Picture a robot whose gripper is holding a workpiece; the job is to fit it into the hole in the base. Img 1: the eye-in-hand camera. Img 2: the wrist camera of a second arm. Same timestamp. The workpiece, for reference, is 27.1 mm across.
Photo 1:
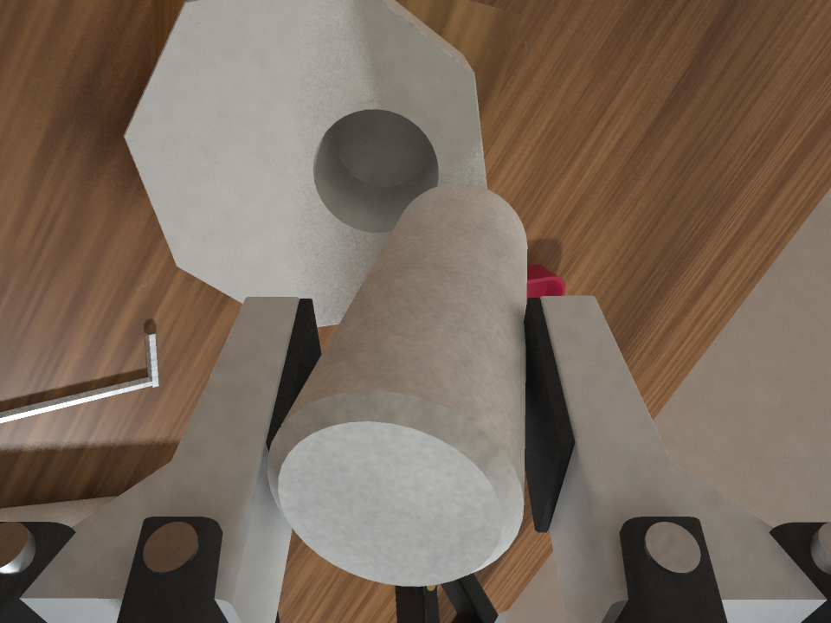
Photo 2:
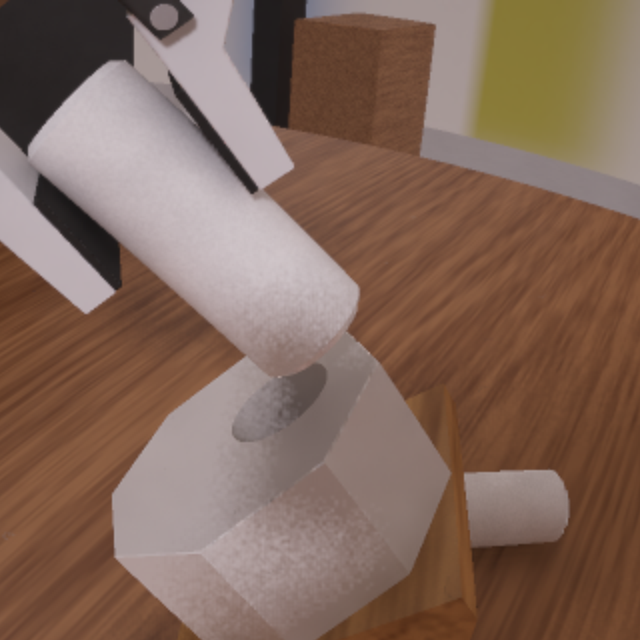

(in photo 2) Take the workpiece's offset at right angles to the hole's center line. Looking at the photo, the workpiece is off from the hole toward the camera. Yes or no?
Yes
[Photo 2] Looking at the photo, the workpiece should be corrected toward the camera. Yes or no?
No
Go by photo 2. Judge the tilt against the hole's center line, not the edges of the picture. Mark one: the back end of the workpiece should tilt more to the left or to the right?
right
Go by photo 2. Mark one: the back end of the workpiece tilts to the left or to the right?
left
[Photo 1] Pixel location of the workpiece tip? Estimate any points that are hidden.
(460, 244)
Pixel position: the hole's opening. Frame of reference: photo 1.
(375, 174)
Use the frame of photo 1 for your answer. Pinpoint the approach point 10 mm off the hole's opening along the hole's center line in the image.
(372, 188)
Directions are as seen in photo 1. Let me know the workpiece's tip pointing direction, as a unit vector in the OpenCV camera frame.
[0.18, -0.48, 0.86]
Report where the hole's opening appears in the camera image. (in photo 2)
(278, 401)
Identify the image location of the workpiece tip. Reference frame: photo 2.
(316, 334)
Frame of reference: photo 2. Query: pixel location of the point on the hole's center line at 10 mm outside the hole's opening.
(254, 370)
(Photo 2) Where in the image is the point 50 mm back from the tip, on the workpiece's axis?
(143, 170)
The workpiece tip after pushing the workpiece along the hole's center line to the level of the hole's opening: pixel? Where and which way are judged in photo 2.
(349, 380)
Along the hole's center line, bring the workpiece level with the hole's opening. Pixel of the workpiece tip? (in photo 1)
(456, 221)
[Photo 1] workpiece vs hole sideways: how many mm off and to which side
18 mm, right
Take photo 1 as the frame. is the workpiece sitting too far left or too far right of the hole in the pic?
too far right
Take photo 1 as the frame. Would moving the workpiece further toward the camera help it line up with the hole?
Yes
